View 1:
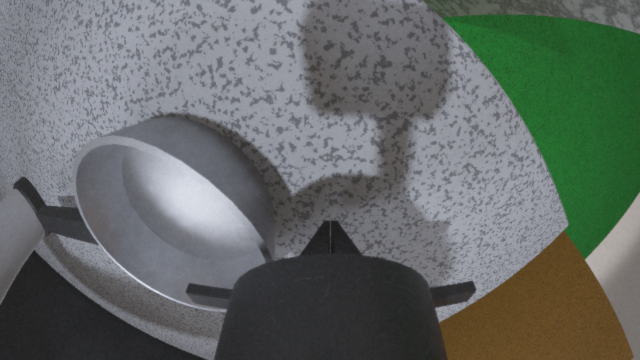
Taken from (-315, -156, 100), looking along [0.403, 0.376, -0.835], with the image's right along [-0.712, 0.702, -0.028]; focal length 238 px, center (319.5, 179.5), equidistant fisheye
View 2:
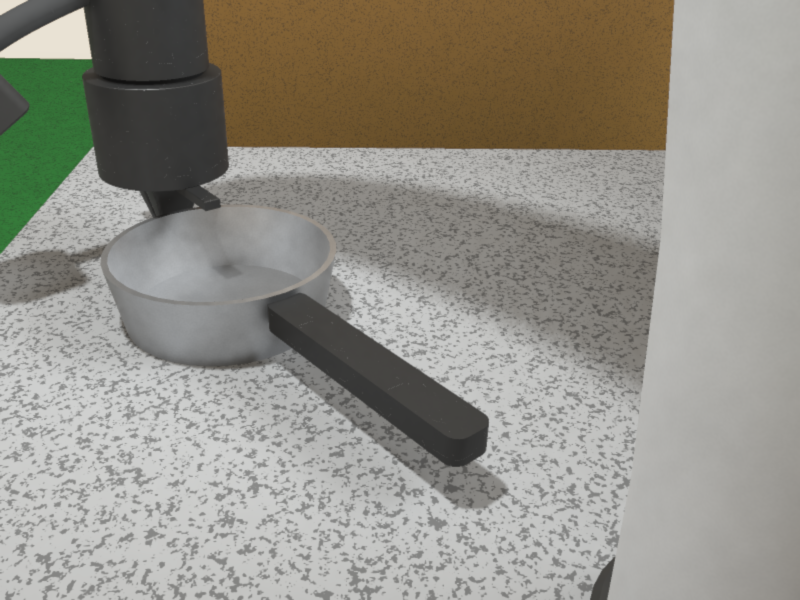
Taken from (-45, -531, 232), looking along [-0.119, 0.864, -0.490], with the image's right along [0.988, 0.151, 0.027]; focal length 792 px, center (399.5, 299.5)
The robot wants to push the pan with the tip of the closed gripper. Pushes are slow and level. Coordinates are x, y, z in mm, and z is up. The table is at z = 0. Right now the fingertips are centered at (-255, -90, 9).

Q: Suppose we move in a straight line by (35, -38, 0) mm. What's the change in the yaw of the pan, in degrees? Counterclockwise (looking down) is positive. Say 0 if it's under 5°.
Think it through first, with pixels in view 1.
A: The push goes from (330, 225) to (237, 219).
In view 1, it goes mostly left.
The center of mass is at (162, 217). Projected to the push's height, it's at (167, 210).
The push's line passes through the center of mass.
Pushing left, through the center of mass, slides it with almost no turn.
Answer: 0

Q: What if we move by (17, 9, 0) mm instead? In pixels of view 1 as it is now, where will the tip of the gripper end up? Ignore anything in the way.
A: (319, 247)

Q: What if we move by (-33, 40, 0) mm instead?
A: (418, 231)

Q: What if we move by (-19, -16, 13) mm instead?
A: (337, 204)
